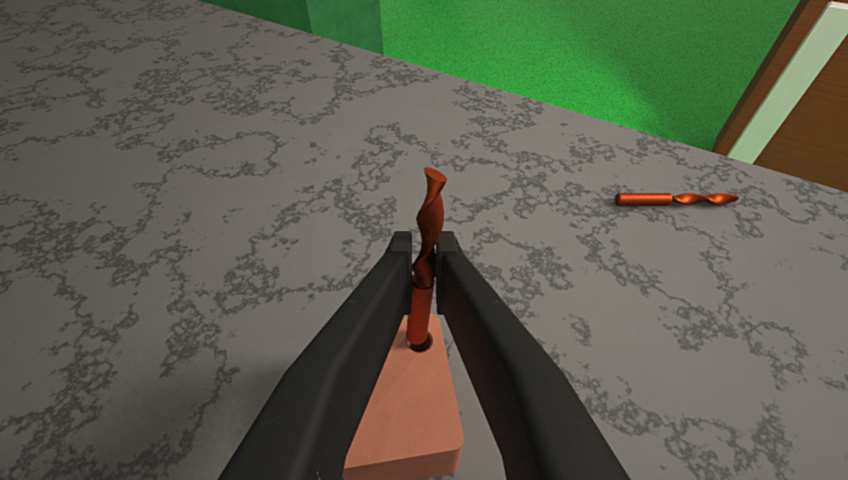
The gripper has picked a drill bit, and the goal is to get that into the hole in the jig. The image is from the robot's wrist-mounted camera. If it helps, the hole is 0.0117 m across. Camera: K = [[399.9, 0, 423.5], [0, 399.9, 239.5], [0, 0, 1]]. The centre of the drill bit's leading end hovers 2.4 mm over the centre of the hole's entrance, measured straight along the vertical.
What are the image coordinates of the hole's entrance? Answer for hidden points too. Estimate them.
(419, 340)
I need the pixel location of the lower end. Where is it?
(416, 336)
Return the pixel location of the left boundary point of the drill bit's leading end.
(407, 336)
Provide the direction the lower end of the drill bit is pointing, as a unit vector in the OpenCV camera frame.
[-0.08, 0.73, 0.68]
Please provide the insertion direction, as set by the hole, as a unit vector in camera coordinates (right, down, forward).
[0.00, 0.68, 0.73]
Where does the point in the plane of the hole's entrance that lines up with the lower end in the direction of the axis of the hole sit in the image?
(416, 339)
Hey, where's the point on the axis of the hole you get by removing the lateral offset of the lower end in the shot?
(419, 337)
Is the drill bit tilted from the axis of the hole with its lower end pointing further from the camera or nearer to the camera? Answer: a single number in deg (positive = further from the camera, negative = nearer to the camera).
-4
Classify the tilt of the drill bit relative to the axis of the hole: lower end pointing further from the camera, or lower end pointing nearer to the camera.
nearer
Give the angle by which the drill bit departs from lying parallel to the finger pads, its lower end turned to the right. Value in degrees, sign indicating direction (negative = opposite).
-5
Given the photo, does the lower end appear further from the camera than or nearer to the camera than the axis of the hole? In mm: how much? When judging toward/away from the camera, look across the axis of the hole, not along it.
further, 1 mm
